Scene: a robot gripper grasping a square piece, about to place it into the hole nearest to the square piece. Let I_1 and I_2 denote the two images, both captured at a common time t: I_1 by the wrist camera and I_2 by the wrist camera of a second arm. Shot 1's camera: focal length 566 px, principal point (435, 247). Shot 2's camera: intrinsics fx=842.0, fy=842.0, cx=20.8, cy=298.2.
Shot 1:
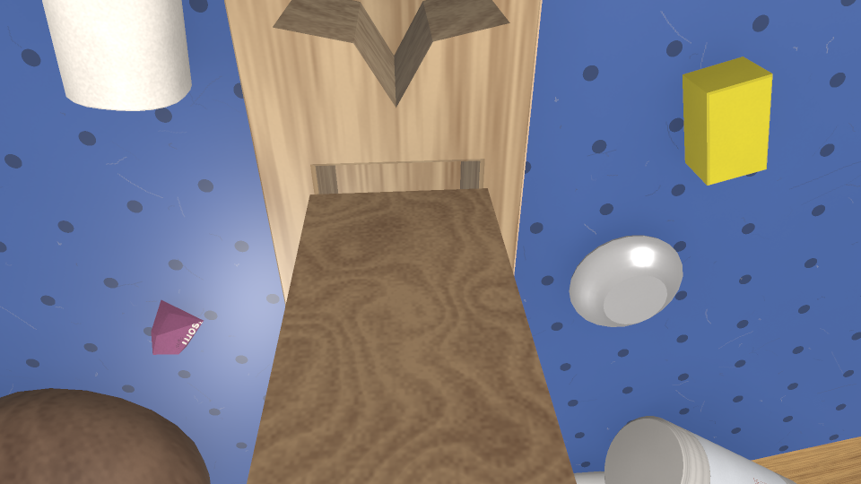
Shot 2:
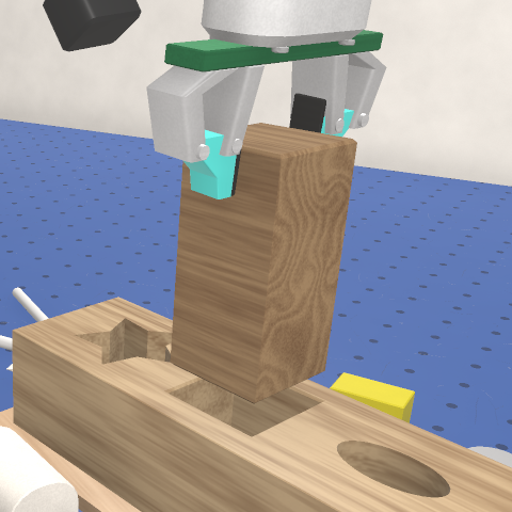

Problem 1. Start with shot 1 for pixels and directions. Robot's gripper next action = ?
It's lined up and straight, so slide it straight in.
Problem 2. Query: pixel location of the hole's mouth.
(401, 233)
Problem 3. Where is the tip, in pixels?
(402, 259)
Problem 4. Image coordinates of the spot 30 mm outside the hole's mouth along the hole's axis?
(404, 309)
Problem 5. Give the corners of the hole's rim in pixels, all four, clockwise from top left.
(314, 167), (480, 162), (474, 289), (332, 296)
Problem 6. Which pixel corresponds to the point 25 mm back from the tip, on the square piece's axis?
(405, 329)
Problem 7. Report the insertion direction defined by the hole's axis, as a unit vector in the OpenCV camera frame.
[-0.07, -0.57, 0.82]
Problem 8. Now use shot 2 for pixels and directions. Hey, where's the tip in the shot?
(246, 369)
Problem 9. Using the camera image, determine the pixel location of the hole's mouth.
(243, 395)
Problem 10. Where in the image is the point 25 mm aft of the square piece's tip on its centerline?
(252, 308)
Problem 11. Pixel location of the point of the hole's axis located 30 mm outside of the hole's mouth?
(250, 324)
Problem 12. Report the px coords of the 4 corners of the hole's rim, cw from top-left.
(167, 391), (237, 362), (321, 400), (251, 435)
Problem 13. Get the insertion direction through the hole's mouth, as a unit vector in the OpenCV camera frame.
[0.01, 0.93, 0.38]
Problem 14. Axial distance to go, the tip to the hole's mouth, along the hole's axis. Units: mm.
11.4 mm
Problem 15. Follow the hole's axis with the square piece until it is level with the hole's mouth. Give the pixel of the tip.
(243, 395)
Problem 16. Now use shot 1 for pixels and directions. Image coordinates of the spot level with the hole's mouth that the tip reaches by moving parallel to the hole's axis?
(401, 234)
